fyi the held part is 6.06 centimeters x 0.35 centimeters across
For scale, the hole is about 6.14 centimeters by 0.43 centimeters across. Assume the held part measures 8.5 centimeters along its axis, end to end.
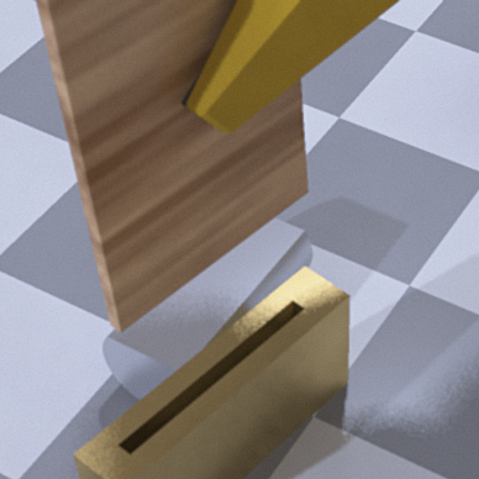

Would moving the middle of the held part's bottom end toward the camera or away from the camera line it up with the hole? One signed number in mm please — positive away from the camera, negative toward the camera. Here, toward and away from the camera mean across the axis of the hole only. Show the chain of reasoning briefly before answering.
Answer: Bottom at (214, 256), hole at (215, 373)
Gap along the axis ≈ 35.7 mm
Pushed straight in, it lands at (223, 354)
Its miss has a component of 18.3 px away from the camera
Scale that way ≈ 3.09 px/mm
Offset = 18.3 / 3.09 = 5.9 mm
Answer: -5.9

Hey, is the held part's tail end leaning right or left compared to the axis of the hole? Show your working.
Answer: Bottom at (214, 256)
50 mm back along its center line: (190, 78)
If it were straight, that would be at (199, 85)
The difference has a component of 8.4 px left
At about 4.96 px/mm, that's 8.4 / 4.96 = 1.7 mm
Its tail end leans asin(1.7 / 50) = 2° that way, so its bottom points right
Answer: Left

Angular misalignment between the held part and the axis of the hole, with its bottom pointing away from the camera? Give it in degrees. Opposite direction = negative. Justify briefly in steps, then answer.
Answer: Bottom at (214, 256)
50 mm back along its center line: (190, 78)
If it were straight, that would be at (199, 85)
The difference has a component of 7.9 px away from the camera
At about 3.1 px/mm, that's 7.9 / 3.1 = 2.5 mm
Its tail end leans asin(2.5 / 50) = 3° that way, so its bottom points toward the camera
Answer: -3
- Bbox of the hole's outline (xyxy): [117, 300, 305, 454]
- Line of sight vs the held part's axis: 47°
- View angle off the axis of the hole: 39°
